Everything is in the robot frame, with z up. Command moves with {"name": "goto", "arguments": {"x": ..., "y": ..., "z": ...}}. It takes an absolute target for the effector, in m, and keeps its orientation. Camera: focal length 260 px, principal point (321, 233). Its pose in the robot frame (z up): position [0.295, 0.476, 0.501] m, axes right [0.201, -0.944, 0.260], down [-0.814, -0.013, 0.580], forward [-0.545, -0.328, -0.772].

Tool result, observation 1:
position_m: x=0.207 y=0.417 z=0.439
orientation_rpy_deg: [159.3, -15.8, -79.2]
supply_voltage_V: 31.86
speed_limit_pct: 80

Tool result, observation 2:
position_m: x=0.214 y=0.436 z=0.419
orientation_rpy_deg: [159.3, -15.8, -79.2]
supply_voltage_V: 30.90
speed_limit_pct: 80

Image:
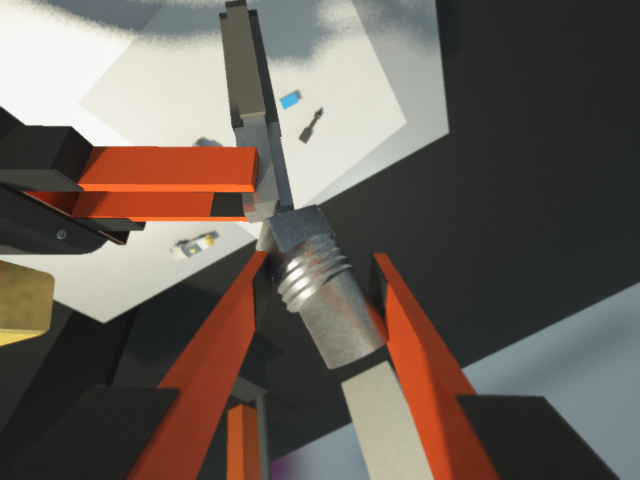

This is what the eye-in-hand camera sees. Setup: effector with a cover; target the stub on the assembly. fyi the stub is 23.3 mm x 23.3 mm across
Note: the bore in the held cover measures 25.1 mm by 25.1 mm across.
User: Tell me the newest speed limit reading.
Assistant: 80%

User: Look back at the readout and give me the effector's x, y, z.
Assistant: x=0.214 y=0.436 z=0.419

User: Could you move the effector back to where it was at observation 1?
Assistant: {"name": "goto", "arguments": {"x": 0.207, "y": 0.417, "z": 0.439}}

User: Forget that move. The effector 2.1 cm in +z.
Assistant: {"name": "goto", "arguments": {"x": 0.214, "y": 0.436, "z": 0.440}}

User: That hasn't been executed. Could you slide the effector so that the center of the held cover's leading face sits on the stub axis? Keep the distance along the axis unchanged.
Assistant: {"name": "goto", "arguments": {"x": 0.214, "y": 0.442, "z": 0.419}}
